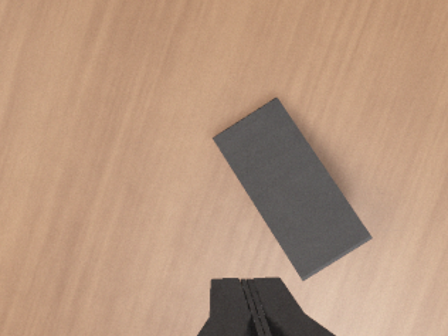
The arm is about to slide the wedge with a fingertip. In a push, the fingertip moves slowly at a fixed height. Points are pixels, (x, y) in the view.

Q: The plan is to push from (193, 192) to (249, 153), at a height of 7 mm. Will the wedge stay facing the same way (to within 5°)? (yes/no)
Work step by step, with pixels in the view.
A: In the view, it goes mostly right.
The center of mass is at (298, 200).
The push's line passes above the center of mass.
Pushing right, above the center of mass, turns it clockwise.
Answer: no
